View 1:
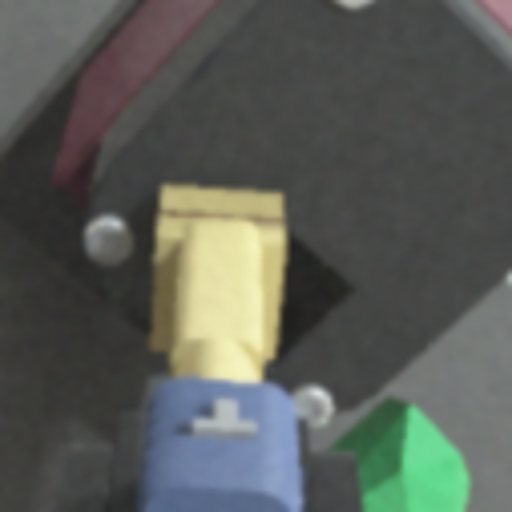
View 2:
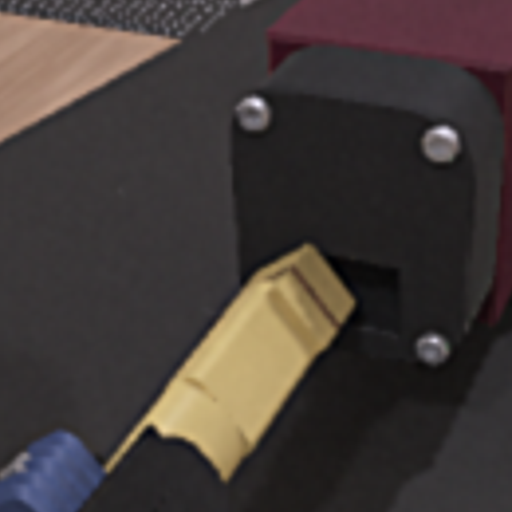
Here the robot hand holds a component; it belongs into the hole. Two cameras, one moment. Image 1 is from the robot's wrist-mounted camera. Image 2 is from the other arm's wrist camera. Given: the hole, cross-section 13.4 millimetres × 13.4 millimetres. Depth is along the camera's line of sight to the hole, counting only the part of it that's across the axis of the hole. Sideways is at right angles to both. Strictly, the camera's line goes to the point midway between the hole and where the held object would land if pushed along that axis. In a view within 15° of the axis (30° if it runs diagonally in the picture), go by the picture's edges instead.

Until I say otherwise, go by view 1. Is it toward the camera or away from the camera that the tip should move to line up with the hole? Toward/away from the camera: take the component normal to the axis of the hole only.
away
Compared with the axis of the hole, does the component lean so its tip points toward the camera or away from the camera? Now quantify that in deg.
0.0°
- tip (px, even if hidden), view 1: (218, 243)
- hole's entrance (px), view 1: (270, 293)
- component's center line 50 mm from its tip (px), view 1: (211, 481)
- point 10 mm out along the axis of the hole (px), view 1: (272, 332)
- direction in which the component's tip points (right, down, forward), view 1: [0.01, -0.53, 0.85]
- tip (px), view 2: (307, 285)
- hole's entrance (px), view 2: (360, 295)
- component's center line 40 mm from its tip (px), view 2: (204, 425)
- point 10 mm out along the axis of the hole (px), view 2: (339, 327)
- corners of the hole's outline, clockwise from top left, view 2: (323, 254), (398, 269), (397, 335), (324, 320)
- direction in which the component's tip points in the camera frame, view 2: [0.39, -0.55, 0.74]
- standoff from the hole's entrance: 2 mm
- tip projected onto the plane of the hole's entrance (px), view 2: (311, 280)
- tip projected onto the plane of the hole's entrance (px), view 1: (218, 236)
